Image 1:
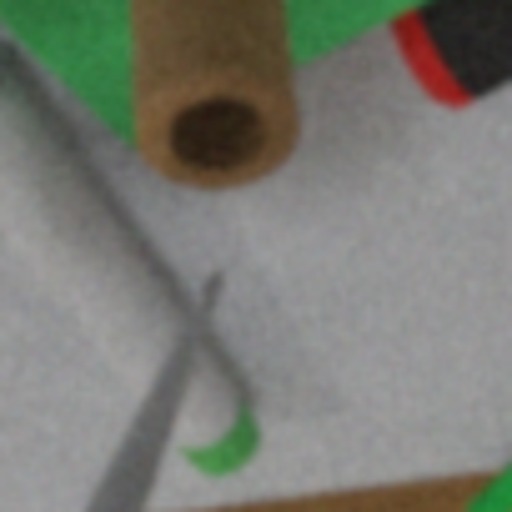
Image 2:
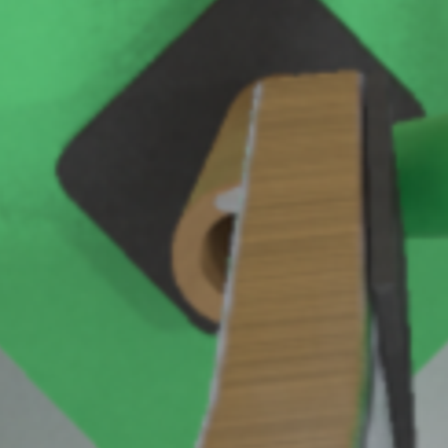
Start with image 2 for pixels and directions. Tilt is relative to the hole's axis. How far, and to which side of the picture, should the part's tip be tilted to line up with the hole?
15° to the right

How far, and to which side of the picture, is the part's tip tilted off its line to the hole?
15° to the left

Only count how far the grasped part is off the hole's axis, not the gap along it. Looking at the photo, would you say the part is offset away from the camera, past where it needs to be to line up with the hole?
No

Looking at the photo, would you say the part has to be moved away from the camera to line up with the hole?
Yes

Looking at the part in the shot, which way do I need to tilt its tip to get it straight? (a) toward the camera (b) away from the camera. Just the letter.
a

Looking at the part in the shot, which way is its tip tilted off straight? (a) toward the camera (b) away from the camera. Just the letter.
b

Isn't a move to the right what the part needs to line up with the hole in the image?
Yes
